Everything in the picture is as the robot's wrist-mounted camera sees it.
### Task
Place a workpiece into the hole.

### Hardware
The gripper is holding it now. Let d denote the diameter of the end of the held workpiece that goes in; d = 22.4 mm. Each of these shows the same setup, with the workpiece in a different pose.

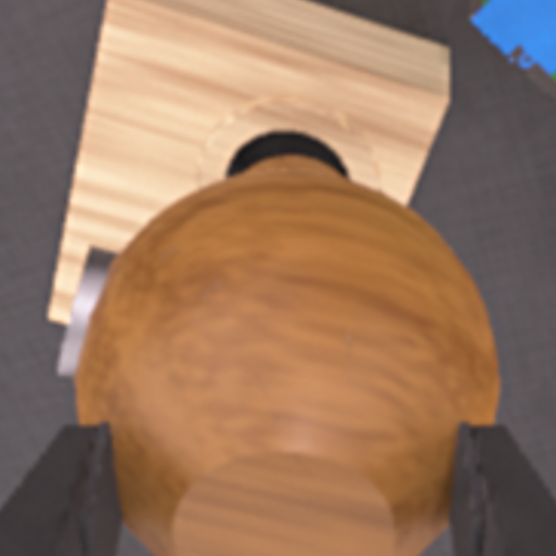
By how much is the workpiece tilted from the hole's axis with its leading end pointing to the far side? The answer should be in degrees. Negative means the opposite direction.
+3

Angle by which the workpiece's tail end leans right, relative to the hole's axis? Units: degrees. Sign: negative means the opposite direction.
+5

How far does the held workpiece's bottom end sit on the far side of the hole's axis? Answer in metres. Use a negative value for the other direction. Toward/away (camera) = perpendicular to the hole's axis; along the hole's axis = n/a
-0.002
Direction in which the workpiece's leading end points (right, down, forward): [0.00, -0.62, 0.79]

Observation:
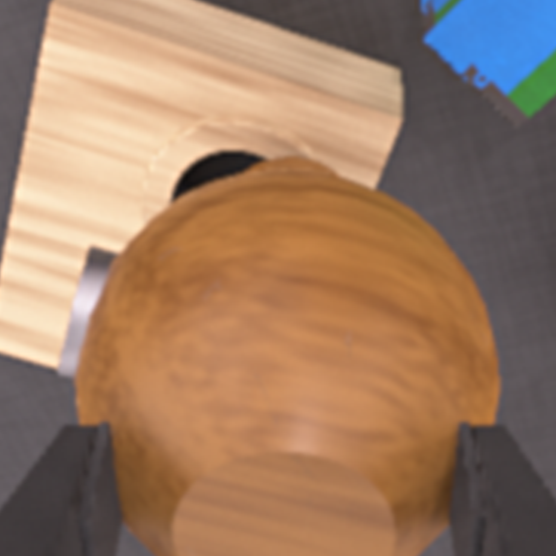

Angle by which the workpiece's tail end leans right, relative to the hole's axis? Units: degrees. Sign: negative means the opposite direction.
+3

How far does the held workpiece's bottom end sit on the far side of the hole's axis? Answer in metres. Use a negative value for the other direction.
-0.002
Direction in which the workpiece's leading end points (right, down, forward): [0.00, -0.62, 0.79]

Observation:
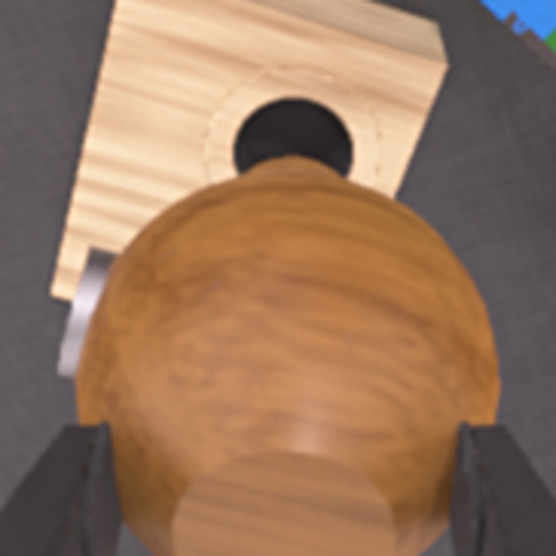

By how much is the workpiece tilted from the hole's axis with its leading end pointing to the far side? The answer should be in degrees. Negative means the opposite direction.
0

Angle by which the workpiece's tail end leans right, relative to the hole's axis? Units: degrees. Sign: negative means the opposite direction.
0

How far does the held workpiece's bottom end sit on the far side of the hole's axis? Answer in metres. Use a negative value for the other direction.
0.000
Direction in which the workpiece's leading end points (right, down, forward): [0.00, -0.61, 0.79]

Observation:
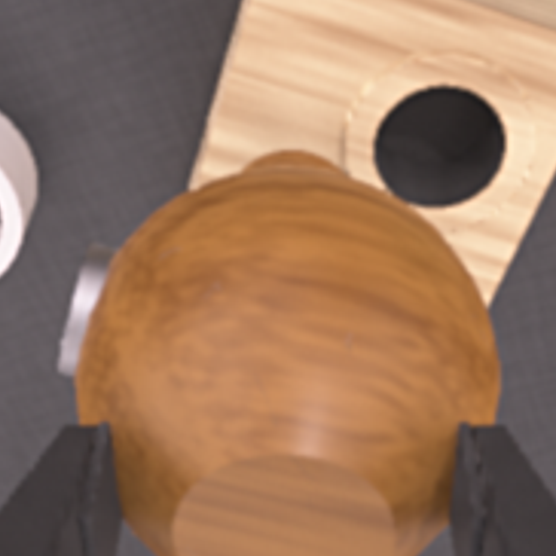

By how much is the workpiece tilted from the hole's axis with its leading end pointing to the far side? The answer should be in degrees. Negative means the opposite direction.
-1

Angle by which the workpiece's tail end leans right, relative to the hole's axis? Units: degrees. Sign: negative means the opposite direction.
0

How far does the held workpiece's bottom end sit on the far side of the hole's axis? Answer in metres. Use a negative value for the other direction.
+0.005
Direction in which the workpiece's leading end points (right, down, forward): [0.00, -0.63, 0.78]

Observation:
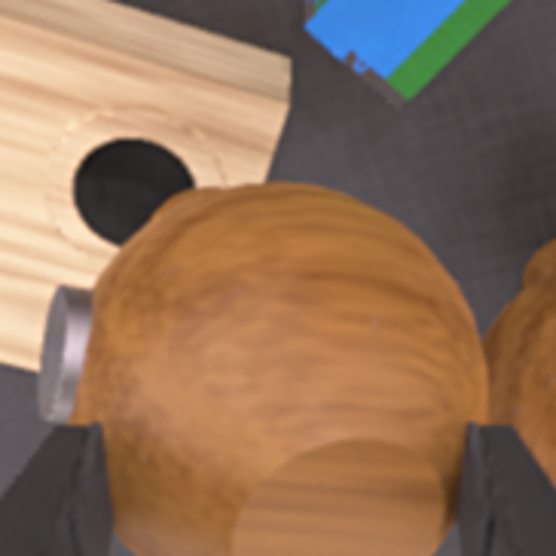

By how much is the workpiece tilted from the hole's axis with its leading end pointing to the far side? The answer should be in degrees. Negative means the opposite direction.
+8

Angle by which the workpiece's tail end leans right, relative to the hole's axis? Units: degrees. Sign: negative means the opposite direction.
+14
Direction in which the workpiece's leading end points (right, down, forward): [-0.27, -0.54, 0.80]

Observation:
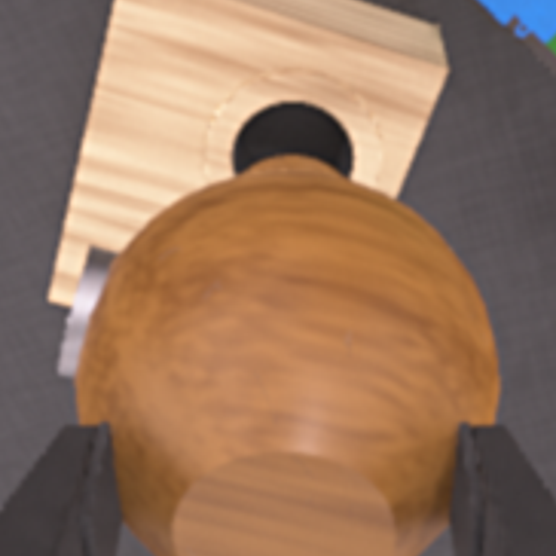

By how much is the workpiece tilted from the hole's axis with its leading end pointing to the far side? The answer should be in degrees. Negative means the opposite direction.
0

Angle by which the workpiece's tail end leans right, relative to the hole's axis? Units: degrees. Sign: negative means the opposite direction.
0

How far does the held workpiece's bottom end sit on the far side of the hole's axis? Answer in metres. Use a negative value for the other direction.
0.000
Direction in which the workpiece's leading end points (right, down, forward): [0.00, -0.62, 0.79]

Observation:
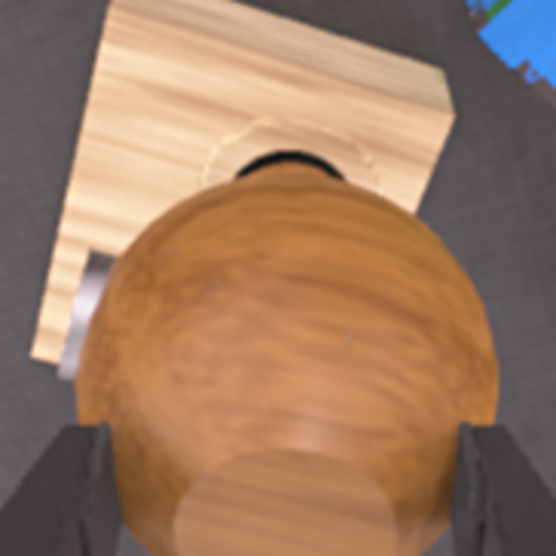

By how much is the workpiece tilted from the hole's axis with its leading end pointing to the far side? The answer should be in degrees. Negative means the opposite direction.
0

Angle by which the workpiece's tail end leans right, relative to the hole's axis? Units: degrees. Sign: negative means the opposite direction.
0

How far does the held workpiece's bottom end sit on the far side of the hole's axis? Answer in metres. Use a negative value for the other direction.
0.000
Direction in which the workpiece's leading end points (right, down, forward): [-0.01, -0.60, 0.80]
